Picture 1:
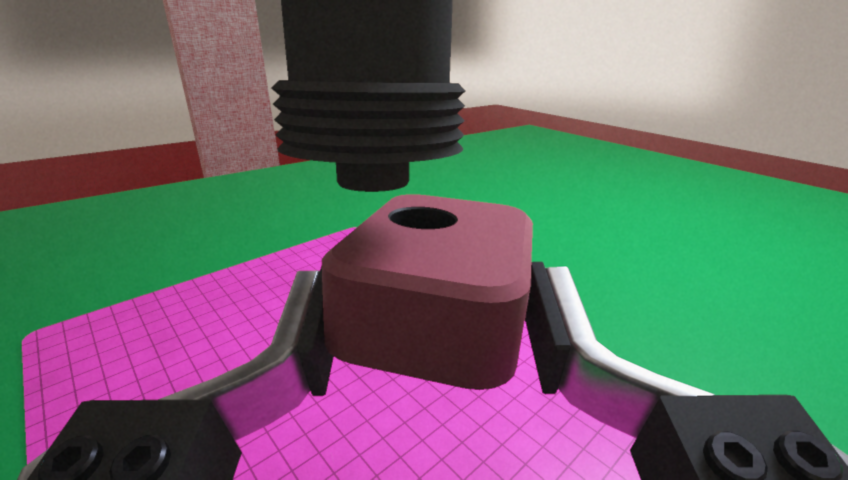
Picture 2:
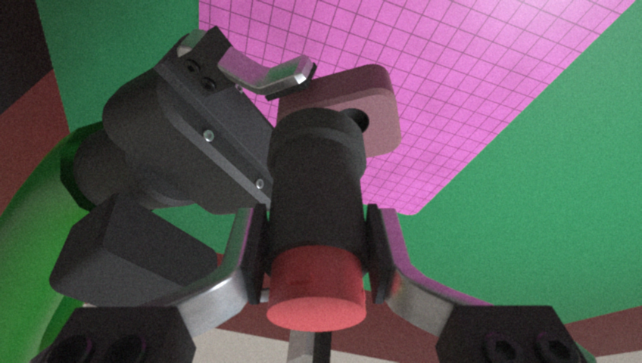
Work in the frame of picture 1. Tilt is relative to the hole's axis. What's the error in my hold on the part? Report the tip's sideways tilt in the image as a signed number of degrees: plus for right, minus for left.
2°
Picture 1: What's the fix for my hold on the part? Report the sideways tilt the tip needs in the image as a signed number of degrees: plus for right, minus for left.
-2°
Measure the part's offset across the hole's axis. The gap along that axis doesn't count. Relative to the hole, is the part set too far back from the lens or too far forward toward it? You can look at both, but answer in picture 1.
Too far forward toward the lens, 8.1 mm.
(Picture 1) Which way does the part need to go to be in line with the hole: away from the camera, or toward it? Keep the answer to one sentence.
It needs to go away from the camera.
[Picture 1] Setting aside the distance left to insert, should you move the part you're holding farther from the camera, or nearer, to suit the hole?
Farther
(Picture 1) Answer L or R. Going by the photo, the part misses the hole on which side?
L
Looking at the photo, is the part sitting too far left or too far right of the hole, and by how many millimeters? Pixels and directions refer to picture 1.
Too far left, 9.1 mm
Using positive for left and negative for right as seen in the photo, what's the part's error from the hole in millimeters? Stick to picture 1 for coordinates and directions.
+9.1 mm
